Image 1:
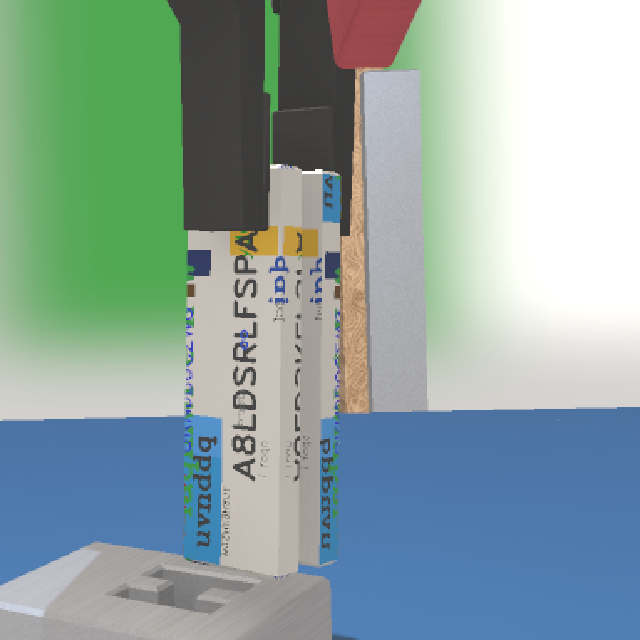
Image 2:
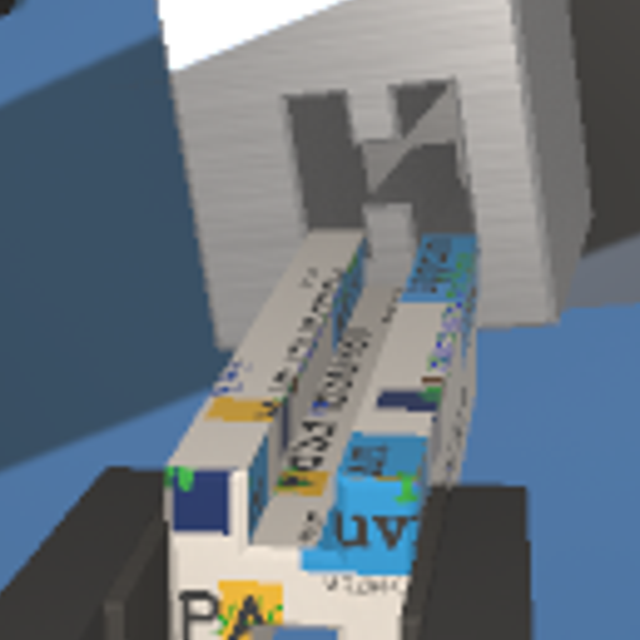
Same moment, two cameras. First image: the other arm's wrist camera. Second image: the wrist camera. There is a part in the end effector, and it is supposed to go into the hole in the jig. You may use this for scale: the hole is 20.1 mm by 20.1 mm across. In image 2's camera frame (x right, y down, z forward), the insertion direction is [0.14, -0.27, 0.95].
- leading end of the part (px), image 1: (260, 562)
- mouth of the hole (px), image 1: (184, 587)
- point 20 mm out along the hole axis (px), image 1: (181, 478)
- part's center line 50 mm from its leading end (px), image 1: (263, 278)
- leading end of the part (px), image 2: (394, 311)
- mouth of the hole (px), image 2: (380, 175)
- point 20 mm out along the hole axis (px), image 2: (342, 220)
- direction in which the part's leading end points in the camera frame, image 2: [0.06, -0.27, 0.96]
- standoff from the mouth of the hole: 6.5 mm
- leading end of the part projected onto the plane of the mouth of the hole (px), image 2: (405, 294)
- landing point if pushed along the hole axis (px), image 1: (261, 598)

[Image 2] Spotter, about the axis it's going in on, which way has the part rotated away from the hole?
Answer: Clockwise

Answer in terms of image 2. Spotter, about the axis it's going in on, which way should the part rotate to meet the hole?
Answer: Counterclockwise

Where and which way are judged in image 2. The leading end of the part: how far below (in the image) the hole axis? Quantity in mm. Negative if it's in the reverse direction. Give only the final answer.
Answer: +14.6

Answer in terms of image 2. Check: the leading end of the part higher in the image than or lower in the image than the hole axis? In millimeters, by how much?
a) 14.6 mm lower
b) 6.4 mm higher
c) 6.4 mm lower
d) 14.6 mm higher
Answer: a

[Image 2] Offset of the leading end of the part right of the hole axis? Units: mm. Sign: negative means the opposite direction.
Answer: +2.8

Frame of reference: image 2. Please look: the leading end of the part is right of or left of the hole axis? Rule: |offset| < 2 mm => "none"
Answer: right

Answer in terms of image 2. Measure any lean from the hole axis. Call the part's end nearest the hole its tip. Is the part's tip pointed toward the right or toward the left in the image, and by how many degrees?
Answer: Toward the left, 4.6°

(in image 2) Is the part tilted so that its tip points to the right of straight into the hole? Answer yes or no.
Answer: no

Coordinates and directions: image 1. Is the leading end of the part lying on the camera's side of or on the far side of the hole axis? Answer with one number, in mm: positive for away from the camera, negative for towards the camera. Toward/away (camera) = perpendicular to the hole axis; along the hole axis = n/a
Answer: -5.8
